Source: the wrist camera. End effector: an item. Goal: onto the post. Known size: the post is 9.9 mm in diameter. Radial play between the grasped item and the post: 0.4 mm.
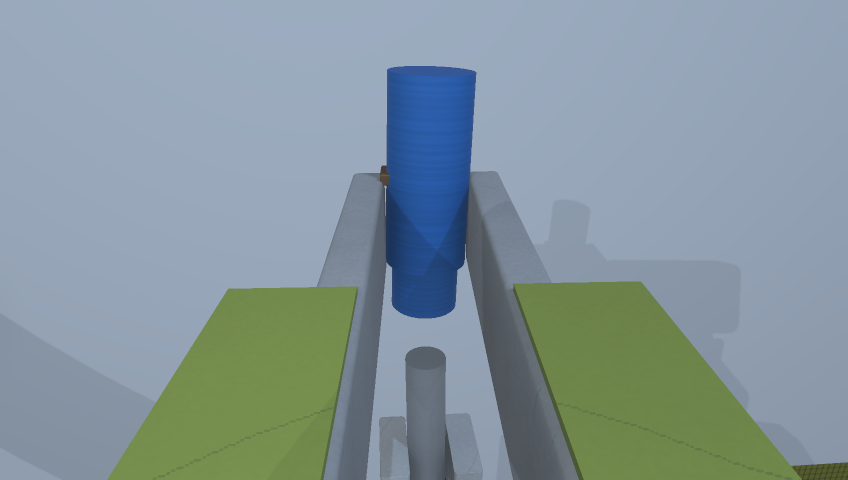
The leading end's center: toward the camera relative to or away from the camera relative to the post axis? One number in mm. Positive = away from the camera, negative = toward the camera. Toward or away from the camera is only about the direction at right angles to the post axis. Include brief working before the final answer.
Leading end at [423, 303], post at [425, 357]
Gap along the axis ≈ 12.3 mm
Pushed straight on, it lands at [424, 346]
Its miss has a component of 11.7 px away from the camera
Scale that way ≈ 2.31 px/mm
Offset = 11.7 / 2.31 = 5.1 mm
=> 5.1
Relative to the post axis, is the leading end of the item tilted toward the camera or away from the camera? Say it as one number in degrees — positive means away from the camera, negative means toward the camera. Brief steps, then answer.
If it were straight, the item would be seen about 60° from end-on
It's seen about 62° from end-on
Its tail end leans 62 - 60 = 2° away from the camera, so its leading end points toward the camera
=> -2
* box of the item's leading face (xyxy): [391, 288, 455, 319]
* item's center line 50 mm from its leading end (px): [431, 93]
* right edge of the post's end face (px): [445, 357]
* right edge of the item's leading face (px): [455, 304]
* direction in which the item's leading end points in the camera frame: [-0.03, 0.93, 0.38]
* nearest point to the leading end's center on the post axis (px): [425, 314]
